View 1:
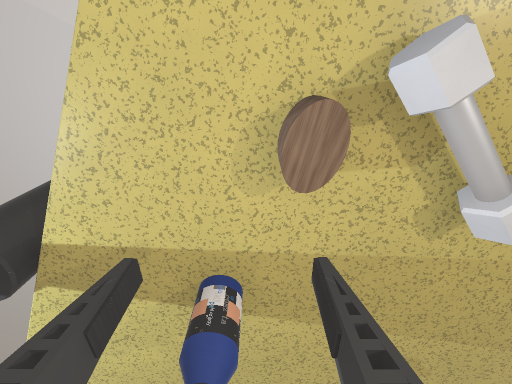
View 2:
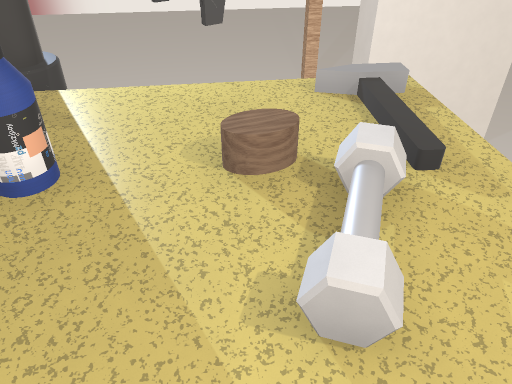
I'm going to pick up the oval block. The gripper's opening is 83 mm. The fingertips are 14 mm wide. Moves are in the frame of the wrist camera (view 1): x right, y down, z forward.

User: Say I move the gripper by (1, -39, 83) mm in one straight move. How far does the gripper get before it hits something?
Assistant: About 83 mm

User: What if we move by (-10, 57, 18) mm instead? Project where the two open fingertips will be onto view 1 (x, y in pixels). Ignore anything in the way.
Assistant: (138, 361) and (287, 361)

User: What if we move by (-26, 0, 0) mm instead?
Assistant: (86, 269) and (257, 268)
